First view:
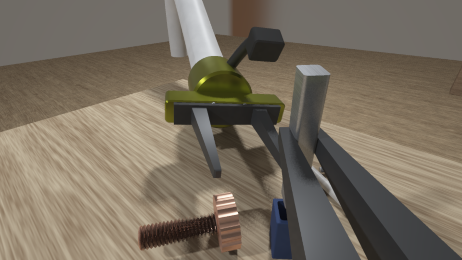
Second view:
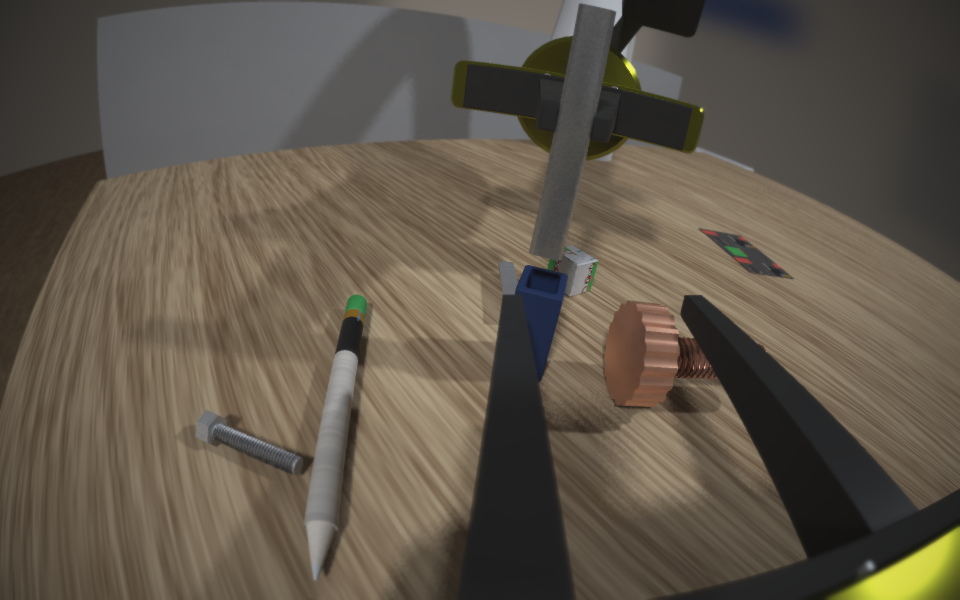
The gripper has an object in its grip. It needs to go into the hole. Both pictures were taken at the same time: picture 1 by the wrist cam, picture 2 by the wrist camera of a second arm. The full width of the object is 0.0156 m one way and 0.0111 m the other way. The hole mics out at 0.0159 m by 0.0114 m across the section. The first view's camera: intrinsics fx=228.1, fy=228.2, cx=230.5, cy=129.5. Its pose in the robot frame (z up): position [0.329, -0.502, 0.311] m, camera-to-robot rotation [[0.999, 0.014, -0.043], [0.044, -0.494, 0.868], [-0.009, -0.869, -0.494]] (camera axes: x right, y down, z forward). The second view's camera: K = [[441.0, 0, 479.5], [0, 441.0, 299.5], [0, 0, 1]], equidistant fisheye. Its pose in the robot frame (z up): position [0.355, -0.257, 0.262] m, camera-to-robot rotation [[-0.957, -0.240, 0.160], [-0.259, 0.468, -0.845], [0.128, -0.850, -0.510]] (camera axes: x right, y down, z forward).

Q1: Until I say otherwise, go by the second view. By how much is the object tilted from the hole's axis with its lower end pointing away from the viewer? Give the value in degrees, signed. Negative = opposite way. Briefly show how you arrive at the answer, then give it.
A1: If it were straight, the object would be seen about 67° from end-on
It's seen about 69° from end-on
Its rear end leans 69 - 67 = 2° away from the viewer, so its lower end points toward the viewer
=> -2
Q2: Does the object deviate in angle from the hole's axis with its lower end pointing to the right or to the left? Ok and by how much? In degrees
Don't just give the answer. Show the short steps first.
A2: Lower end at (546, 249)
50 mm back along its center line: (578, 105)
If it were straight, that would be at (575, 104)
The difference has a component of 3.1 px to the right
At about 3.23 px/mm, that's 3.1 / 3.23 = 1.0 mm
Its rear end leans asin(1.0 / 50) = 1° that way, so its lower end points to the left
=> Left, 1°
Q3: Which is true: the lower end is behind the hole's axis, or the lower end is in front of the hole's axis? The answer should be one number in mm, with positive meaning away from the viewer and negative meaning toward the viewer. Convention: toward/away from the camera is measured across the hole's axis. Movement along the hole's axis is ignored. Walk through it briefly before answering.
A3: The second view: lower end at (546, 249), hole at (543, 280)
The first view: lower end at (291, 199), hole at (287, 210)
Let g be the gap along the axis, d the offset away from the second view's camera, and s the offset to the right in the second view
s ≈ -1.3 mm
In the second view it looks 10.9 mm out along the axis: 0.89 g + 0.45 d = 10.9
In the first view it looks 7.1 mm out along the axis: 0.68 g - 0.7 d - 0.24 s = 7.1
Solving: g = 11.5 mm, d = 1.5 mm
=> 1.5
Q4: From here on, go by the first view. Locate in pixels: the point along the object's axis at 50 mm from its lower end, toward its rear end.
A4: (302, 130)
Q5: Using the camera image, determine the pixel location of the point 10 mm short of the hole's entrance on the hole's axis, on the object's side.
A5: (289, 199)
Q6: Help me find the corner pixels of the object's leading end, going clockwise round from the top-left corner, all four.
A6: (280, 190), (297, 189), (304, 209), (285, 209)
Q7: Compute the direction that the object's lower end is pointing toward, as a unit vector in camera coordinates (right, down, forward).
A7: [0.03, 0.86, 0.52]
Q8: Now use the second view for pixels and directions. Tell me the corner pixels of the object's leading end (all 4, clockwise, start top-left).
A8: (533, 238), (563, 245), (561, 261), (528, 253)
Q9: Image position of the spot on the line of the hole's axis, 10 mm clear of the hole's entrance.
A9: (549, 255)
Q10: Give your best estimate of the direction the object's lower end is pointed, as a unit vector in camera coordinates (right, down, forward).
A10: [-0.15, 0.86, 0.49]
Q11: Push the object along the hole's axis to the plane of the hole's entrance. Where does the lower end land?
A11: (540, 278)
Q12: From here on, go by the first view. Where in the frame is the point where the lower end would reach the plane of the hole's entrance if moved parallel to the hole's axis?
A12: (289, 212)
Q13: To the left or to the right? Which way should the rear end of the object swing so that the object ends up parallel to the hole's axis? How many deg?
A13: Right, 1°
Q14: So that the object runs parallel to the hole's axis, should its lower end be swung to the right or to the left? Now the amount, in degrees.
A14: Left, 1°
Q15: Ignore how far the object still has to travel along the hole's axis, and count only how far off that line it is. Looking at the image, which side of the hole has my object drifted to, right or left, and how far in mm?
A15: Right, 1.7 mm
